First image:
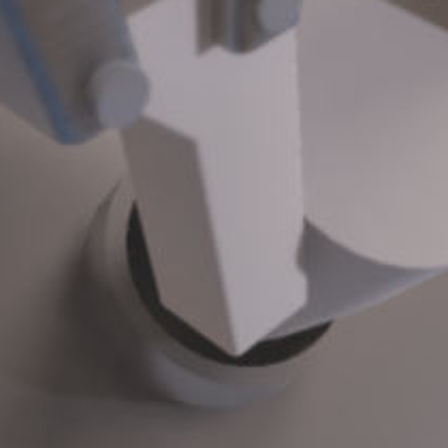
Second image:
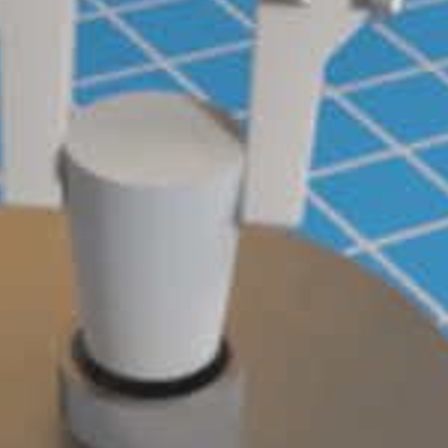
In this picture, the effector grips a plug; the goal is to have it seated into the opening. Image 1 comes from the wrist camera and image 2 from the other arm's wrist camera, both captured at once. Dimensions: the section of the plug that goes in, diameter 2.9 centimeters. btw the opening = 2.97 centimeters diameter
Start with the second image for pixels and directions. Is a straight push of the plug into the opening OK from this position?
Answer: Yes. It's lined up and straight, so push it straight in.
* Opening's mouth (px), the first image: (241, 251)
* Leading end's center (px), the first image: (248, 243)
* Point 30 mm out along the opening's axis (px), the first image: (340, 165)
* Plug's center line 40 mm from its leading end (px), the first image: (392, 120)
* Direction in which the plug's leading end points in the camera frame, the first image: [-0.43, 0.33, 0.84]
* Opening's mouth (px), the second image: (151, 350)
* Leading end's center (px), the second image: (151, 338)
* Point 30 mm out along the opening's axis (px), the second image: (155, 209)
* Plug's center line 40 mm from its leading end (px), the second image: (155, 144)
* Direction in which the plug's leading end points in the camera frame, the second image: [-0.05, 0.71, 0.70]
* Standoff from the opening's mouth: 2.7 mm
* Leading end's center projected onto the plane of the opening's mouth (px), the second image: (151, 349)
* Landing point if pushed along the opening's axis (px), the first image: (240, 249)
